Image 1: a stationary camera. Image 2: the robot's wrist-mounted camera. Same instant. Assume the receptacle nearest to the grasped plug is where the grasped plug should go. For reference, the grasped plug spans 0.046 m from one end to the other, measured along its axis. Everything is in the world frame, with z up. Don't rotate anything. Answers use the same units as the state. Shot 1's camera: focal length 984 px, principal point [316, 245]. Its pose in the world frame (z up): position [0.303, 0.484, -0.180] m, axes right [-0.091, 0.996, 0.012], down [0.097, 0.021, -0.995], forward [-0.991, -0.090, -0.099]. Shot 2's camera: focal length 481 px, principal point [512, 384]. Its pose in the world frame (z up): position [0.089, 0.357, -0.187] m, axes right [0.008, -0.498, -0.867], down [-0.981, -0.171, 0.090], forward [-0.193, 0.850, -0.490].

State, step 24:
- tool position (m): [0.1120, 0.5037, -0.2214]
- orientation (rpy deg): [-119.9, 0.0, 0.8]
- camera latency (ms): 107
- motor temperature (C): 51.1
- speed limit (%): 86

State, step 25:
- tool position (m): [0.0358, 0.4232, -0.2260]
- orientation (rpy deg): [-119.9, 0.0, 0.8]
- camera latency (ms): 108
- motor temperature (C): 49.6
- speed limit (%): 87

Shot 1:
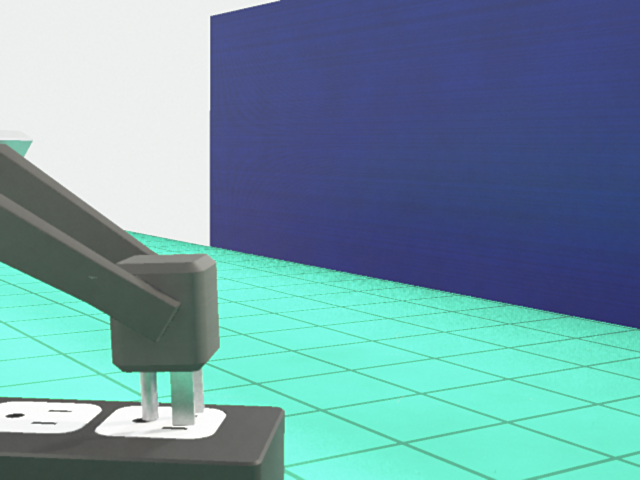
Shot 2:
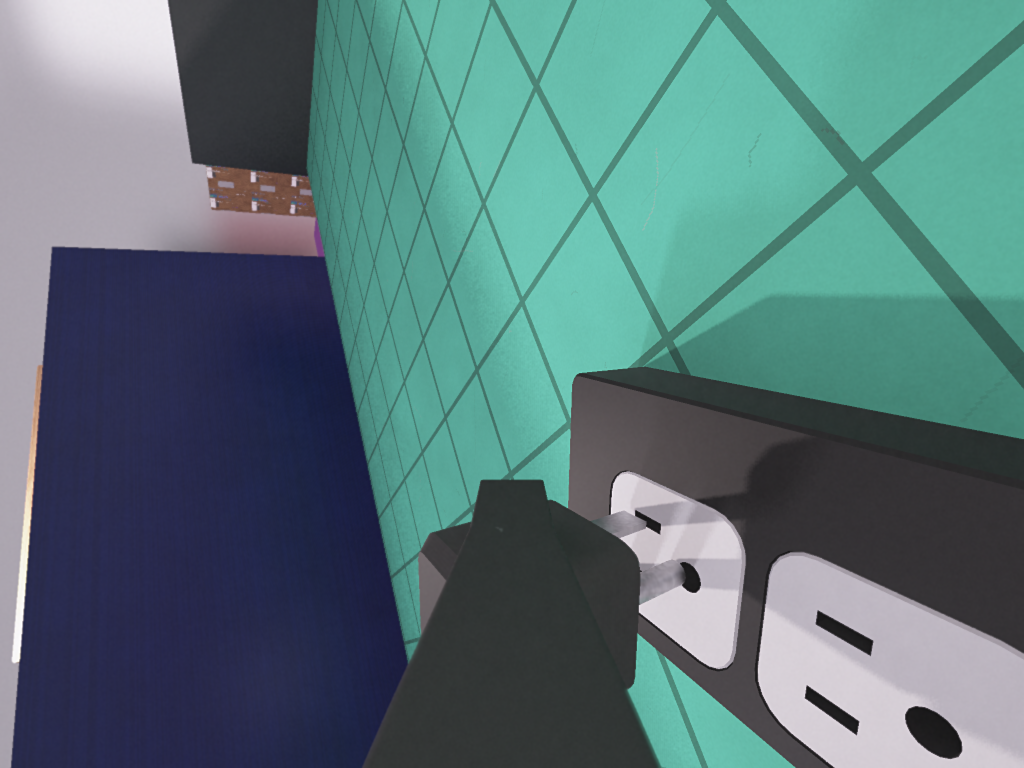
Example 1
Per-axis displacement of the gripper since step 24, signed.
[-0.0762, -0.0805, -0.0046]

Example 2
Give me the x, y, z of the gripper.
[0.0358, 0.4232, -0.2260]

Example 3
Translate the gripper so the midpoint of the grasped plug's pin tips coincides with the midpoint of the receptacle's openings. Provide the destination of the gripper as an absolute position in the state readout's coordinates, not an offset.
[0.0359, 0.4207, -0.2265]

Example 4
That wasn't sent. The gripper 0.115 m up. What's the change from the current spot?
[0.0000, 0.0000, 0.1150]

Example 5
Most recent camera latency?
108 ms
